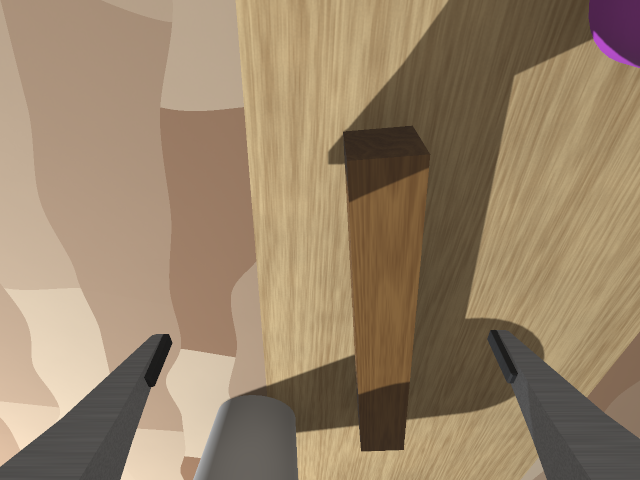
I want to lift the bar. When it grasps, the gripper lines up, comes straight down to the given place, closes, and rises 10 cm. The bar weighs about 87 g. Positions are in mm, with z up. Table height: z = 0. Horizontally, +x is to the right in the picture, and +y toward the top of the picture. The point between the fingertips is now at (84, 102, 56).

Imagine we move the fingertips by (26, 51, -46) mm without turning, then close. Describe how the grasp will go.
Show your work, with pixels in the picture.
Open fingertips: (251, 145) and (550, 138)
Their height above the table: 10 mm
Way in: clear.
The fingers overlap it by 18 mm from their tips.
Width at the pads: 26 mm
Once gripped, the pads press on it head-on.
Weight: about 87 g
Center of mass: (380, 328), 96 mm horizontally from the middle of where it's gripped
The pads can hold that.
Answer: It's held firmly, and lifts cleanly.

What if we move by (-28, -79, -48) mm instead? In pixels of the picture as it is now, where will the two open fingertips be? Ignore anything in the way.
(182, 362) and (370, 360)

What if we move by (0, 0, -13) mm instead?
(182, 310) and (475, 306)

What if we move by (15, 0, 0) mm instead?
(214, 337) and (531, 334)

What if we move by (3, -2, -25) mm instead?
(201, 290) and (471, 286)

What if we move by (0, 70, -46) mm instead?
(168, 90) and (493, 82)

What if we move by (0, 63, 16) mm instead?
(75, 200) and (598, 190)
